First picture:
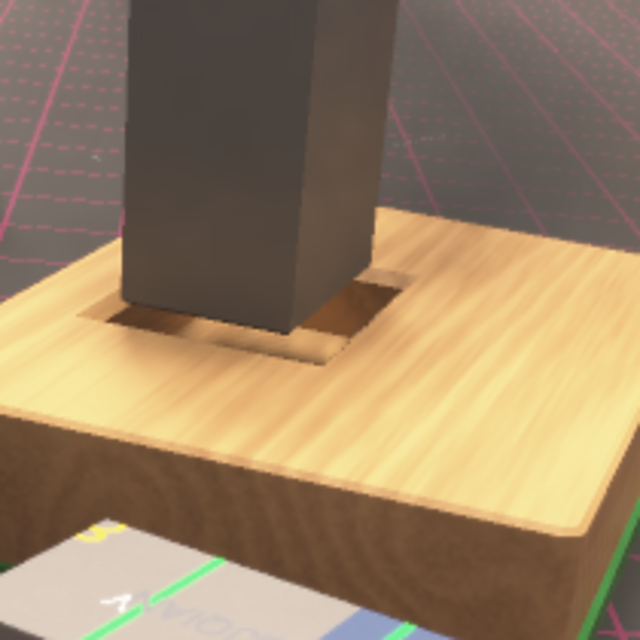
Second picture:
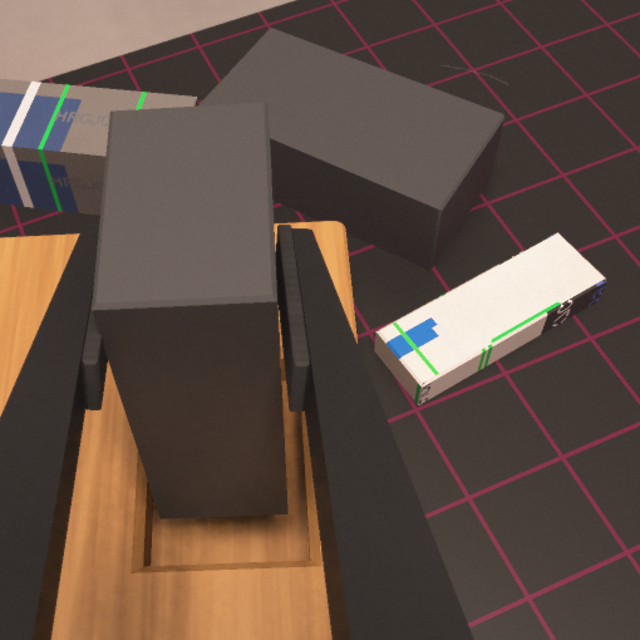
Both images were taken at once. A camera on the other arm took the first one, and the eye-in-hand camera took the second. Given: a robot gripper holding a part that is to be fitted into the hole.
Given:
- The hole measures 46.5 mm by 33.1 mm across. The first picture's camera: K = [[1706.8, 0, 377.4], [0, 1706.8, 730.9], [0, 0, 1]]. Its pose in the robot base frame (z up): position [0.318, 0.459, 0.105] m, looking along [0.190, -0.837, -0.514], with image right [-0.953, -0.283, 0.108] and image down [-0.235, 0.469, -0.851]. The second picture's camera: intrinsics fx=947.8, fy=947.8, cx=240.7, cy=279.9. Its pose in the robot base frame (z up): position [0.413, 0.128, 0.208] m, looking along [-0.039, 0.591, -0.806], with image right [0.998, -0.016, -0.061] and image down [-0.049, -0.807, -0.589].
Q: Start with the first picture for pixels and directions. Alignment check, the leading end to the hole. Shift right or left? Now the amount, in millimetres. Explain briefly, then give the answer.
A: Leading end at (252,285), hole at (259,294)
Gap along the axis ≈ 2.3 mm
Pushed straight in, it lands at (251,301)
Its miss has a component of 7.7 px left
Scale that way ≈ 6.68 px/mm
Offset = 7.7 / 6.68 = 1.2 mm
Answer: 1.2 mm right
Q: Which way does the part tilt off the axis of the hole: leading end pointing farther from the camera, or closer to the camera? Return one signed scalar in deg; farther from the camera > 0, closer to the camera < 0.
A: 0
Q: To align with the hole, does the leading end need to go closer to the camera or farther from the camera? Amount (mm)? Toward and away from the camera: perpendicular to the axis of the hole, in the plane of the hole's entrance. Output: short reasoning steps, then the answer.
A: The first picture: leading end at (252,285), hole at (259,294)
The second picture: leading end at (223,430), hole at (225,451)
Let g be the gap along the axis, d the offset away from the first picture's camera, and s the offset to the right in the first picture
s ≈ -1.2 mm
In the first picture it looks 1.2 mm out along the axis: 0.96 g + 0.29 d = 1.2
In the second picture it looks 4.3 mm out along the axis: 0.44 g - 0.88 d - 0.16 s = 4.3
Solving: g = 2.3 mm, d = -3.5 mm
Answer: 3.5 mm farther
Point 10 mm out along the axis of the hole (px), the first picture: (264,228)
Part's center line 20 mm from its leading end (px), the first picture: (261,147)
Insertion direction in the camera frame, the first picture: [-0.11, 0.85, 0.51]
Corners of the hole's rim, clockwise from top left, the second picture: (151,360), (298,353), (310,556), (141,562)
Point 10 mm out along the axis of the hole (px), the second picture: (221,429)
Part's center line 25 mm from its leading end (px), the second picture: (214,369)
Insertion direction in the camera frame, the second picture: [0.06, 0.59, 0.81]
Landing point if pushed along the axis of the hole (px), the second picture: (224,435)
